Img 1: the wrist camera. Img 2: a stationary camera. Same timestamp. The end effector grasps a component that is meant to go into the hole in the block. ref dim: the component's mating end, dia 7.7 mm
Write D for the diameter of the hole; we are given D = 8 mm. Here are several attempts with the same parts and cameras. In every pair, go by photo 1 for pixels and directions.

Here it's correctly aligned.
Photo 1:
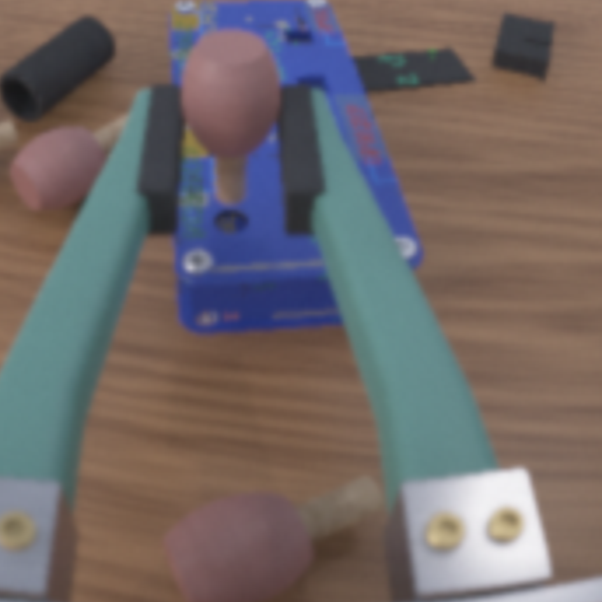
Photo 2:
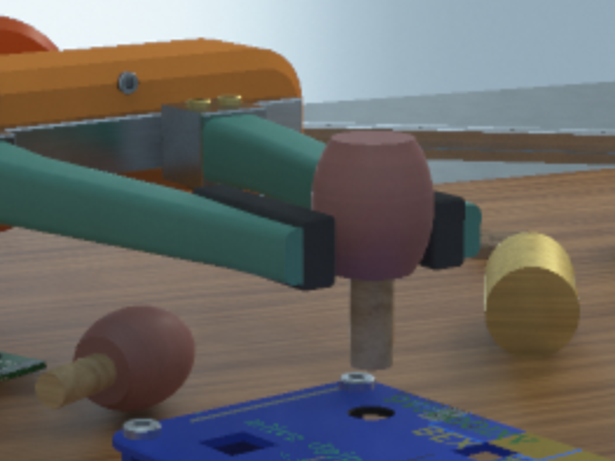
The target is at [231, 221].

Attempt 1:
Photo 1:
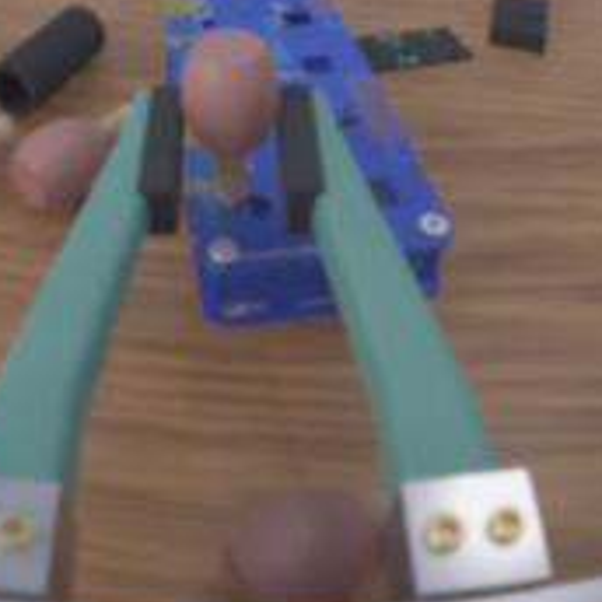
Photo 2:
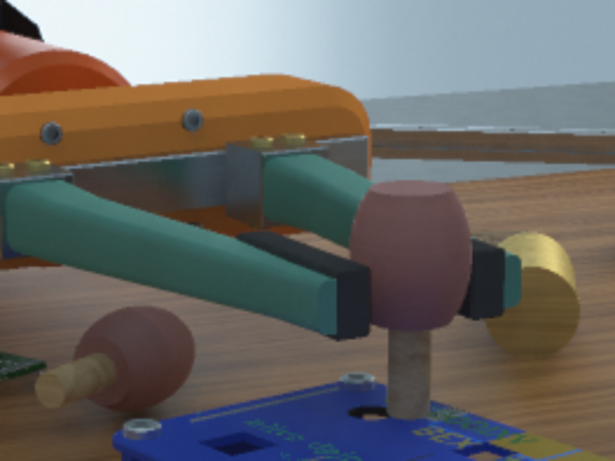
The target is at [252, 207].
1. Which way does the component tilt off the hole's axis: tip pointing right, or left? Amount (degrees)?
0°

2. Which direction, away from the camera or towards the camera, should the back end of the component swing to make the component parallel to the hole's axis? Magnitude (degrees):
0°

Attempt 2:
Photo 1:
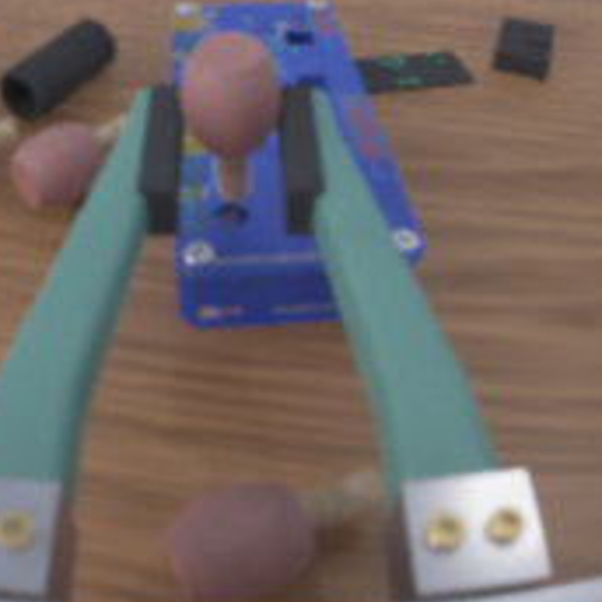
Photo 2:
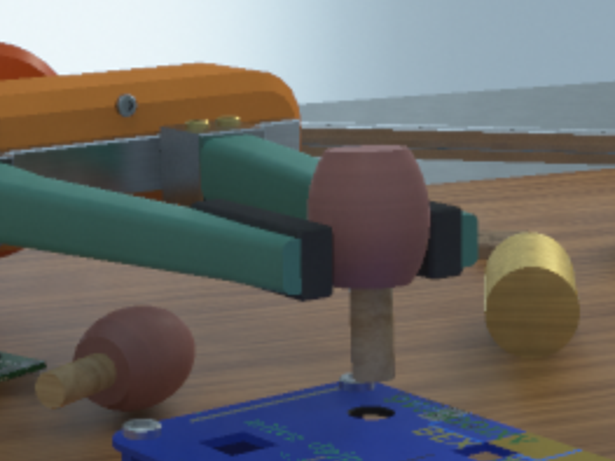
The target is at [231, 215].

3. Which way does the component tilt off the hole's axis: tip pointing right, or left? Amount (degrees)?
Right, 1°

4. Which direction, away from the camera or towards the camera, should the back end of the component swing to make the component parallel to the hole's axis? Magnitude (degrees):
Away, 6°

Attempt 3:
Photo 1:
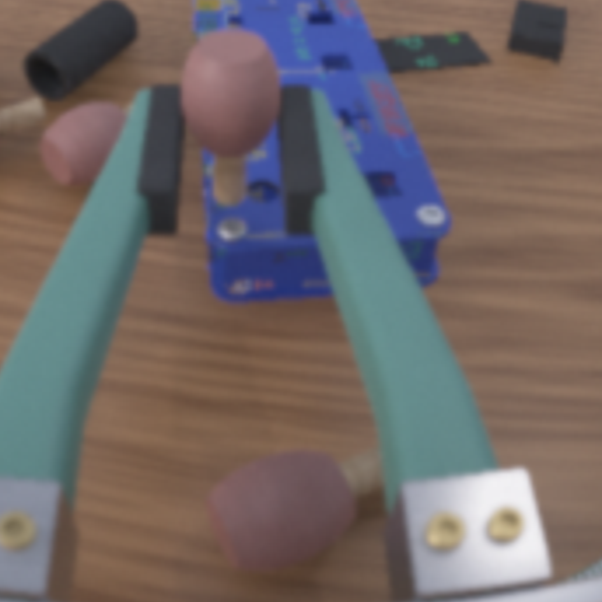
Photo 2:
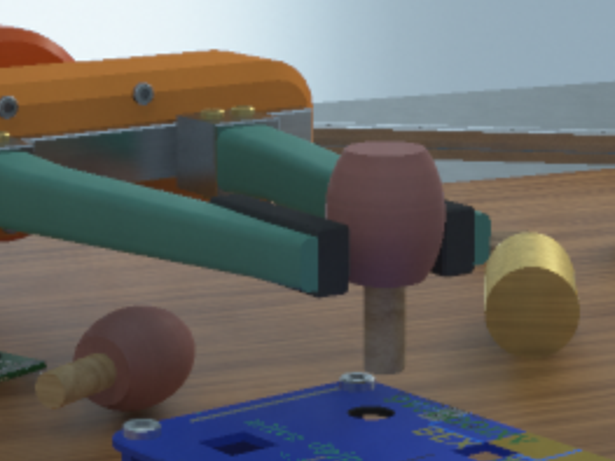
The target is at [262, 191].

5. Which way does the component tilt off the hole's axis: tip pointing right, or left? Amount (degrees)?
0°

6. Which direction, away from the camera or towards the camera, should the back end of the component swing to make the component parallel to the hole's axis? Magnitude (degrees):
0°

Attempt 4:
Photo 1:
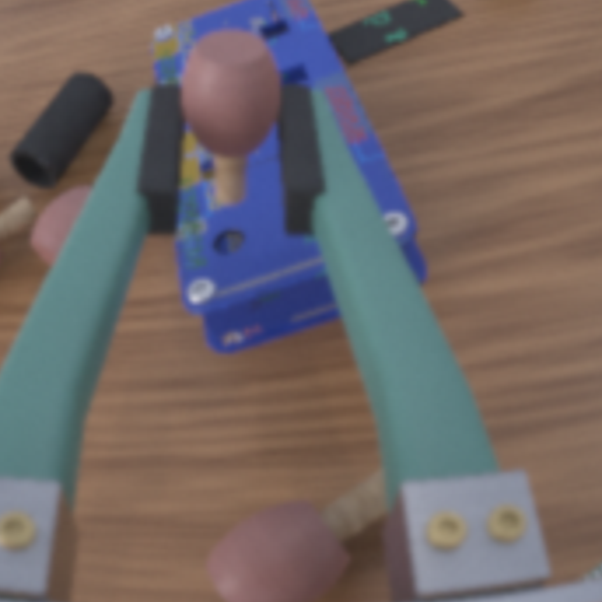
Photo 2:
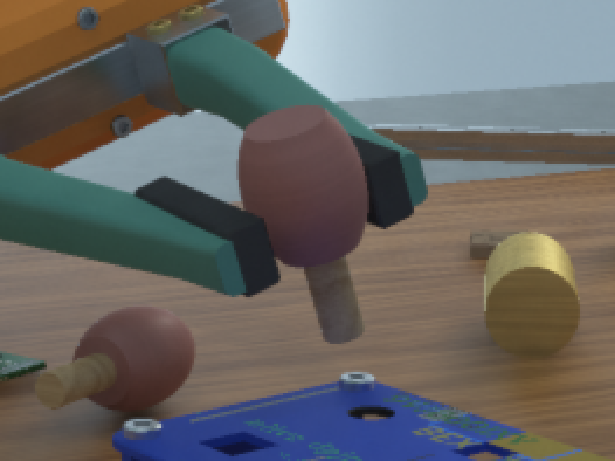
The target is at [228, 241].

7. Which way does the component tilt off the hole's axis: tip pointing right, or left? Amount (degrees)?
Left, 18°

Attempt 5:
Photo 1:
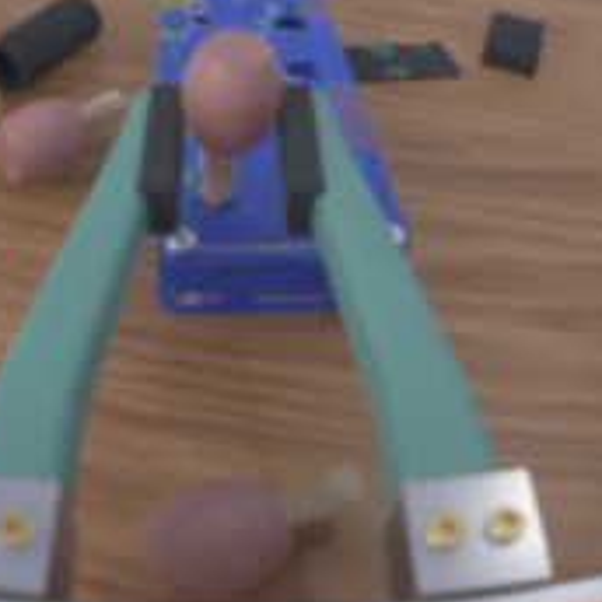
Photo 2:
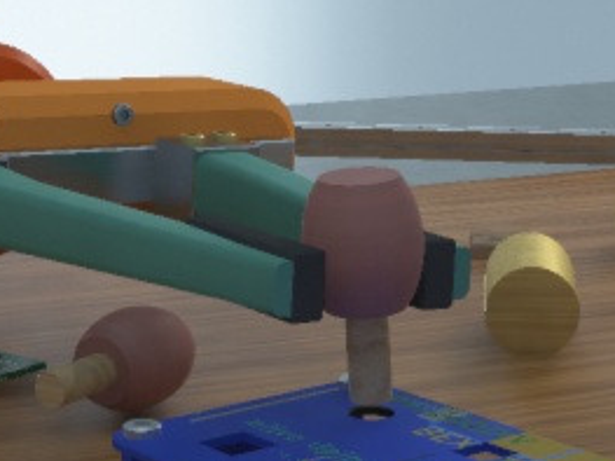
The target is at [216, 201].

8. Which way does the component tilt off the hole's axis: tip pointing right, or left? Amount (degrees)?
Left, 4°

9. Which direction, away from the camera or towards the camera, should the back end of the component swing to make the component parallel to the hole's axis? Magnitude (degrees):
0°
